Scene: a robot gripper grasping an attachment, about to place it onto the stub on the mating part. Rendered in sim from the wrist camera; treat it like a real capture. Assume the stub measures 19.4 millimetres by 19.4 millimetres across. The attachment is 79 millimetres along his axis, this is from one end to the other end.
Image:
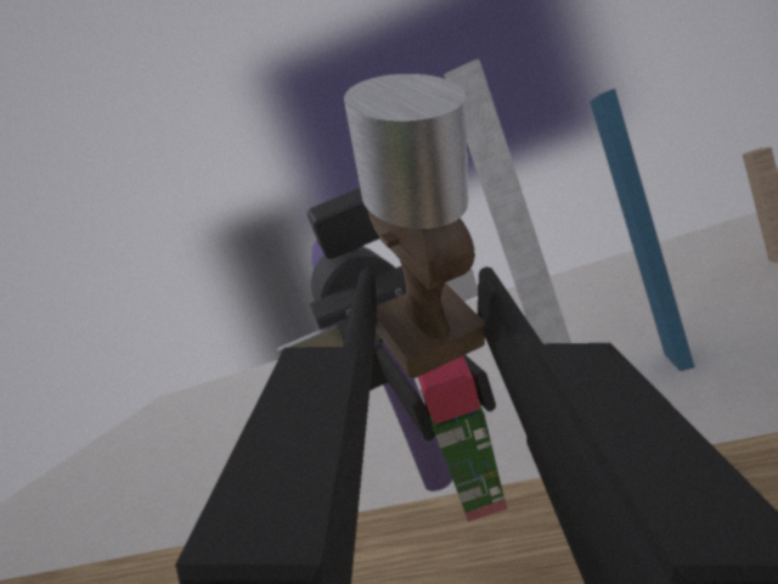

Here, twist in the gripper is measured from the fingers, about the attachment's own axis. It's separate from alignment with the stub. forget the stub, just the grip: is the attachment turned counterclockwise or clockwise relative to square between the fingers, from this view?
counterclockwise
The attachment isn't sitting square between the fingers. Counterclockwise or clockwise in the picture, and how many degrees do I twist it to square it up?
Clockwise, 26°
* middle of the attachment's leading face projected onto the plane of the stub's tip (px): (443, 383)
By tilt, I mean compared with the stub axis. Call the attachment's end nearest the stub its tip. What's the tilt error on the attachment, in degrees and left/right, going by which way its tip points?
8° left
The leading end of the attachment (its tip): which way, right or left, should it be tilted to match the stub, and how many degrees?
Right, 8°
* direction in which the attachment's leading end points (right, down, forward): [0.14, 0.76, 0.63]
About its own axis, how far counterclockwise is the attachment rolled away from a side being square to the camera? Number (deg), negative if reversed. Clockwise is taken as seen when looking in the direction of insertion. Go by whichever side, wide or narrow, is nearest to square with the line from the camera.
+25
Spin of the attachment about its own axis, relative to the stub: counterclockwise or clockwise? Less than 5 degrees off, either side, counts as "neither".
counterclockwise
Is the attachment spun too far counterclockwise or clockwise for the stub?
Counterclockwise
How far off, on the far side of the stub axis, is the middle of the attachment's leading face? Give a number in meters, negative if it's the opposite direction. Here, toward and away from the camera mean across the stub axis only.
-0.008
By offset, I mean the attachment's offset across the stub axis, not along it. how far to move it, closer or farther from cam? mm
farther, 8 mm
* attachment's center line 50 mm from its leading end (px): (414, 205)
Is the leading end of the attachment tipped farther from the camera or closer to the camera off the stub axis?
closer
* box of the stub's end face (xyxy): [415, 344, 466, 388]
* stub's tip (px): (440, 365)
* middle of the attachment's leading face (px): (428, 336)
